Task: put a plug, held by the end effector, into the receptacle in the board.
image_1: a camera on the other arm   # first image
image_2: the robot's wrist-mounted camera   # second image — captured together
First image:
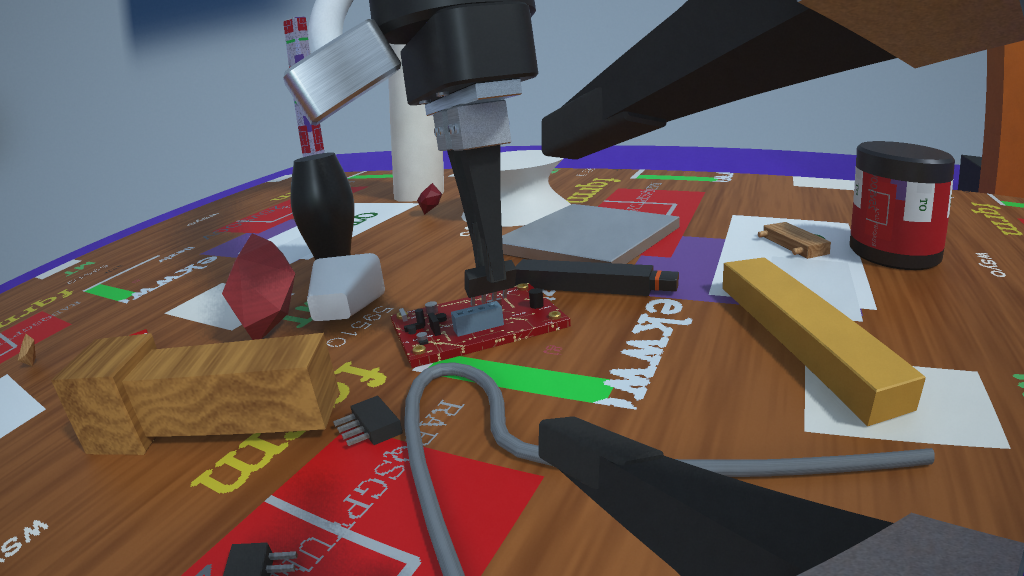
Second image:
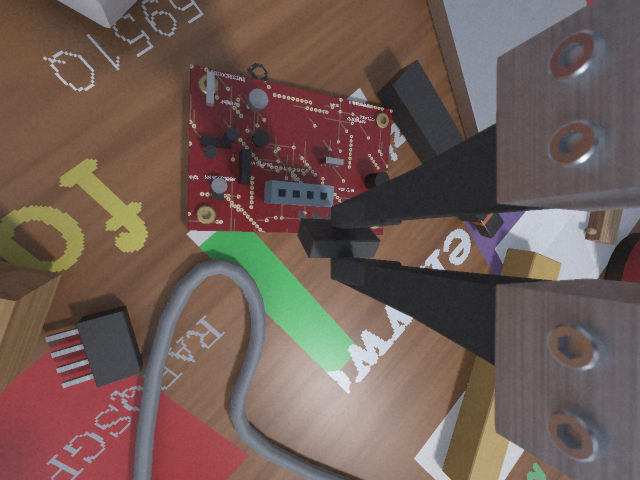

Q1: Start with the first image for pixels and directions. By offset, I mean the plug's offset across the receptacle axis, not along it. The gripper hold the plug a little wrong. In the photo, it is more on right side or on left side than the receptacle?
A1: Right side
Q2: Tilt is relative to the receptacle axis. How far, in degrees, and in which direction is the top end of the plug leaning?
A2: 7° to the right
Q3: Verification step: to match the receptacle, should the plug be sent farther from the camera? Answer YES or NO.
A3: YES
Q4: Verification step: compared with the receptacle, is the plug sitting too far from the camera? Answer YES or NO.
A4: NO
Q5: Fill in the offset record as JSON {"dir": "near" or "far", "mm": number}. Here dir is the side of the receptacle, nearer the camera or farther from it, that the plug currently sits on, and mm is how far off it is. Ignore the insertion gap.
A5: {"dir": "near", "mm": 5}
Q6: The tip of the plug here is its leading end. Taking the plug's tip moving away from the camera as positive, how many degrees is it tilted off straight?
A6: 26°
